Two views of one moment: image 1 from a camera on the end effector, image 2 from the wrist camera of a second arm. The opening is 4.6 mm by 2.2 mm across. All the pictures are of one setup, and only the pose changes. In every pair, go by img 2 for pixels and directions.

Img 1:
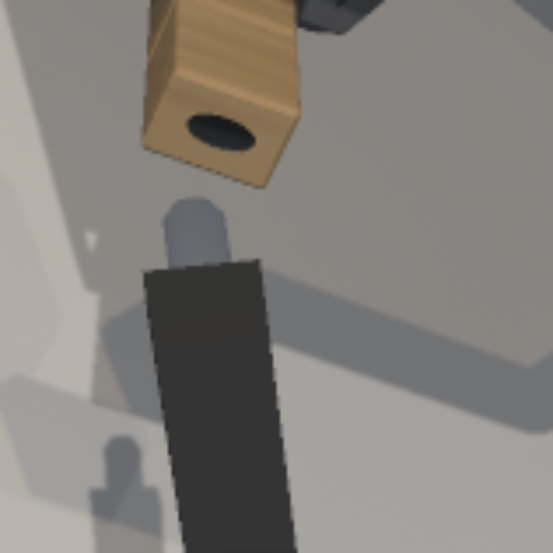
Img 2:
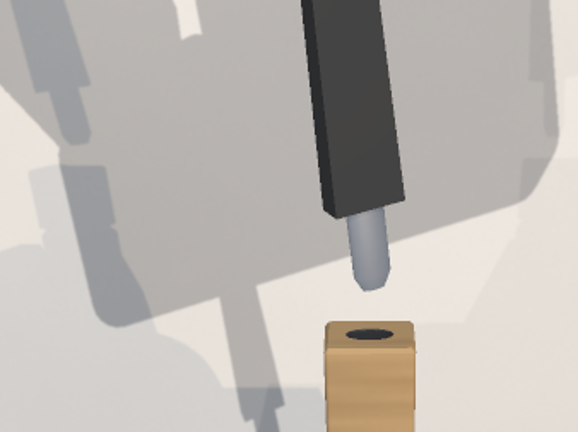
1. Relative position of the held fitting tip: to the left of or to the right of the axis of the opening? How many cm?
0.05 cm right
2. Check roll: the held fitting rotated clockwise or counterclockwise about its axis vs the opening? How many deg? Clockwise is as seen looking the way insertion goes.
26° counterclockwise
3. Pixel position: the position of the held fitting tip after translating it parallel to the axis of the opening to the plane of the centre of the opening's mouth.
(374, 316)
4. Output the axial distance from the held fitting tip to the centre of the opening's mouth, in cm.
0.32

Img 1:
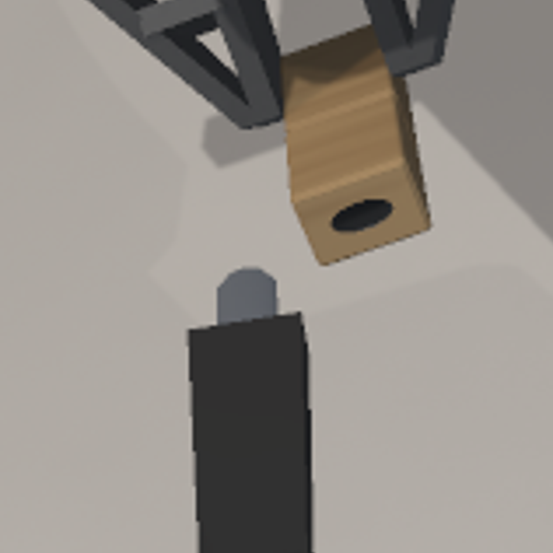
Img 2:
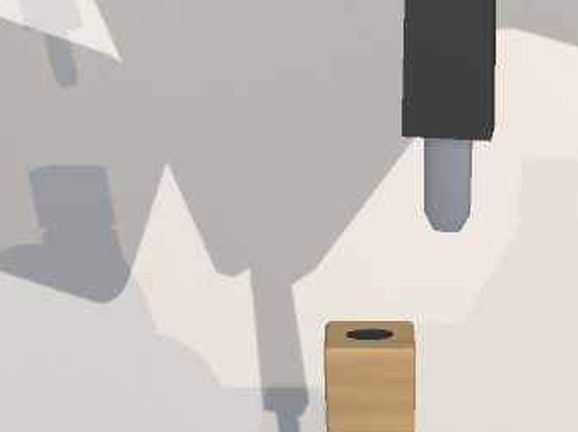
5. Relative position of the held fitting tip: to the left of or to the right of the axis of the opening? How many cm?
0.71 cm right
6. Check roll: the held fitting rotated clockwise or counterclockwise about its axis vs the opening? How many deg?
12° clockwise
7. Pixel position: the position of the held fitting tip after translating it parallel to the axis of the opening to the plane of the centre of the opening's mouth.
(442, 366)
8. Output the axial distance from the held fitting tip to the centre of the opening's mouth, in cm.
1.37

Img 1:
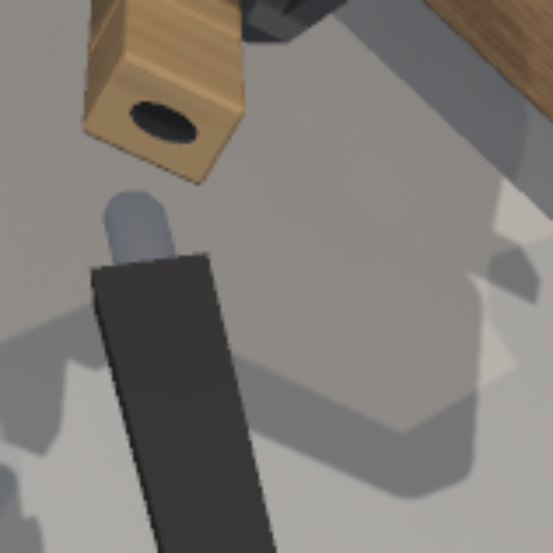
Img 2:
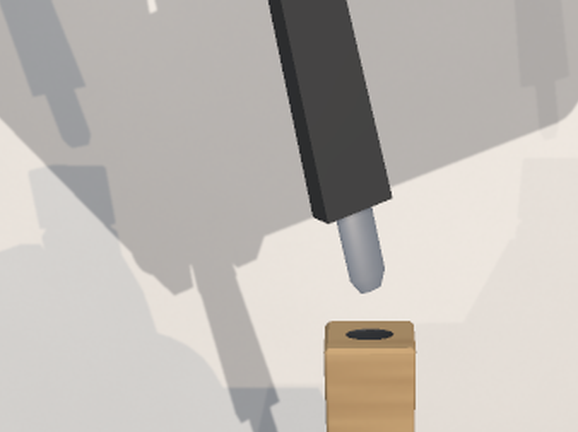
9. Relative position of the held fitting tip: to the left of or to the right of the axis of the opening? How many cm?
0.02 cm right
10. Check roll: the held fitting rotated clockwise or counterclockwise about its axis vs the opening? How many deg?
31° counterclockwise
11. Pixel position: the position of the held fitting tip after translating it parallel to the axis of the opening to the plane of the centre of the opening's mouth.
(371, 314)
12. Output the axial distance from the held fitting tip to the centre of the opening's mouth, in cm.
0.28

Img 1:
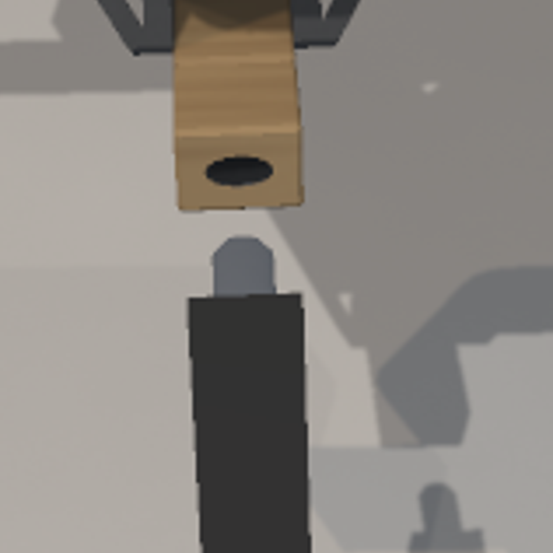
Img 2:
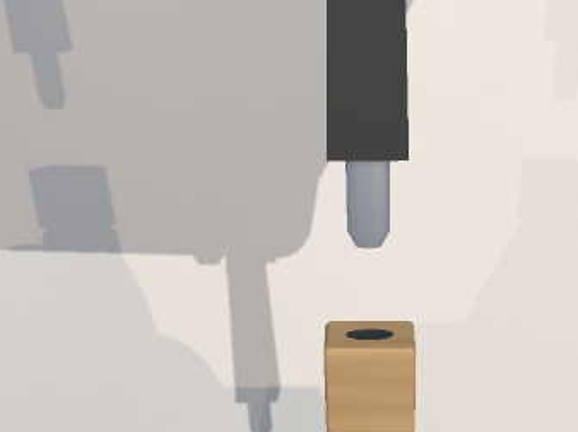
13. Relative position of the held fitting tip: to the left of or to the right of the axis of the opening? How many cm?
0.00 cm
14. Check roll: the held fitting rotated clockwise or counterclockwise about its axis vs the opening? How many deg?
0°
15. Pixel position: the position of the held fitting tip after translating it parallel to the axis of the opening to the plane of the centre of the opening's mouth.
(369, 334)
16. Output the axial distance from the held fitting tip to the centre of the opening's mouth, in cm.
0.94

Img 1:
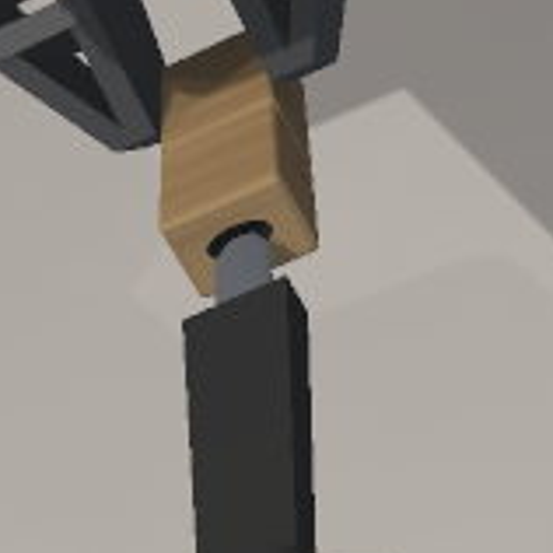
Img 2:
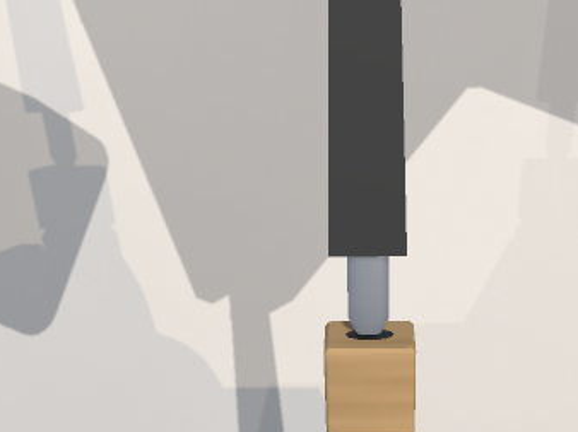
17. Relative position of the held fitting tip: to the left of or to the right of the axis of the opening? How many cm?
0.01 cm left
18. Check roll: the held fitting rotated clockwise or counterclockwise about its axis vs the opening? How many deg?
0°
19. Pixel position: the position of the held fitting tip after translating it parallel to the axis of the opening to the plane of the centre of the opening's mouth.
(368, 333)
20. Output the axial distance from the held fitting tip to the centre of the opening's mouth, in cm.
0.02
